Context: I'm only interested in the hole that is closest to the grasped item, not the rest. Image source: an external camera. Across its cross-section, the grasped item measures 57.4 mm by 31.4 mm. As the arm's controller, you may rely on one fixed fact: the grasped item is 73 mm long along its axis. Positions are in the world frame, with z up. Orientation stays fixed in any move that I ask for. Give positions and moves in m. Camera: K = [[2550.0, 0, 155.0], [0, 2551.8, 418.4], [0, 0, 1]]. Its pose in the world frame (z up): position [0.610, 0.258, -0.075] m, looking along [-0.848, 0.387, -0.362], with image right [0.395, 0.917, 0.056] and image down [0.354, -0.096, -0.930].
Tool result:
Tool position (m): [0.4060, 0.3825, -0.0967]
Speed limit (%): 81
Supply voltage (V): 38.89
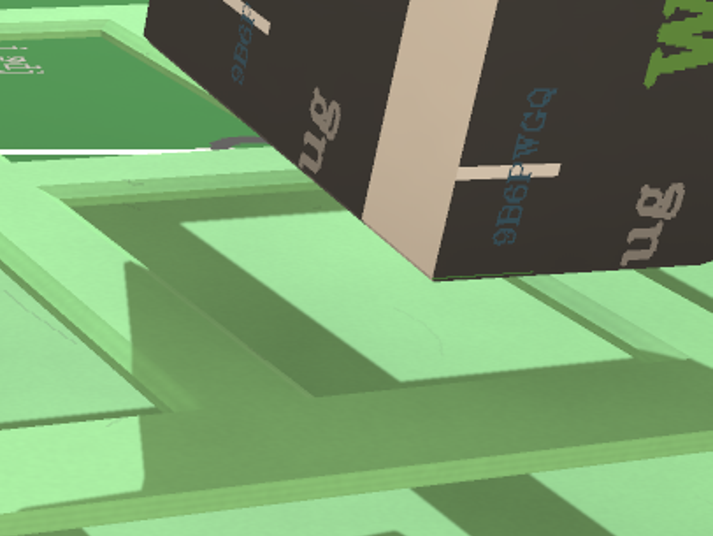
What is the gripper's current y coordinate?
0.3825 m
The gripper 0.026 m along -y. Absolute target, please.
[0.4060, 0.3565, -0.0967]
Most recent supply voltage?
38.89 V
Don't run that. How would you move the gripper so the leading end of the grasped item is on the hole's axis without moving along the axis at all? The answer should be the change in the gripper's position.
[-0.0007, -0.0066, 0.0000]
